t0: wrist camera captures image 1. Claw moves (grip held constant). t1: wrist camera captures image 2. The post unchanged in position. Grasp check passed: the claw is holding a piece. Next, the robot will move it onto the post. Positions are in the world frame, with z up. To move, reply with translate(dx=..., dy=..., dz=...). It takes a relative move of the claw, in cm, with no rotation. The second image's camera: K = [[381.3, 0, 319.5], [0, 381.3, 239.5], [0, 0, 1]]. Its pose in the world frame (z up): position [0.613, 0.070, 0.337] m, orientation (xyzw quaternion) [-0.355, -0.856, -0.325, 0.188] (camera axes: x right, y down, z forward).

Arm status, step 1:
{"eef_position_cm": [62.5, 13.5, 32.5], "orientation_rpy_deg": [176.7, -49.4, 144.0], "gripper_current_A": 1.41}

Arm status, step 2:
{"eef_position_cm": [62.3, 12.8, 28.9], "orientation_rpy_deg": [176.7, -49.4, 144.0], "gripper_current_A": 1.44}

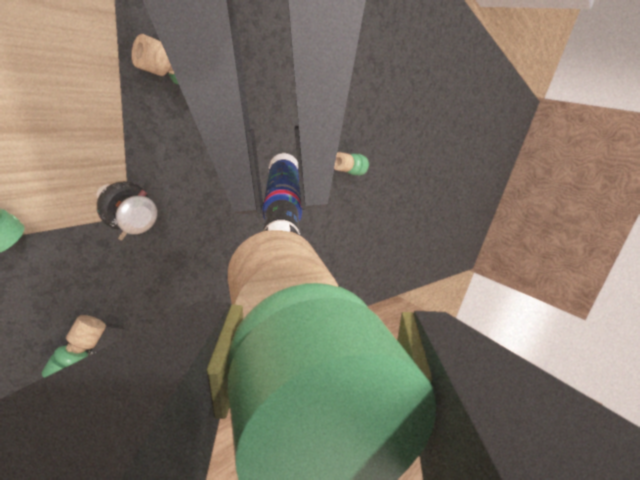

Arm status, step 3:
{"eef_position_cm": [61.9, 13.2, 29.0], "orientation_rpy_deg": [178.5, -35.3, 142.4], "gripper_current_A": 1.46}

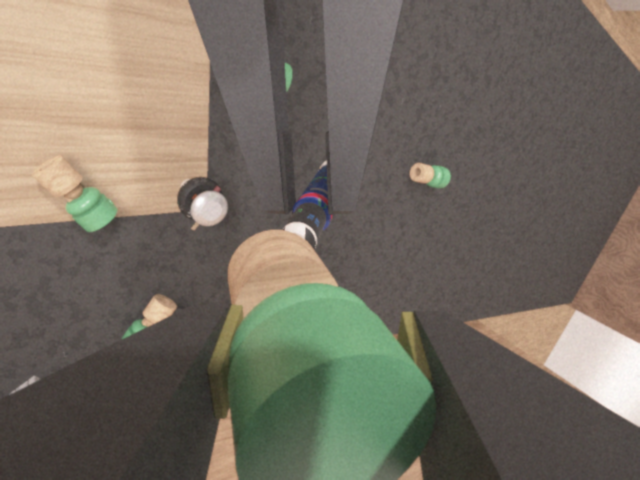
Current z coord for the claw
29.0 cm

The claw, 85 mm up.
translate(dx=0.0, dy=0.0, dz=8.5)

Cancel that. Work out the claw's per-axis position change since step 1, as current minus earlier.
[-0.6, -0.3, -3.5]
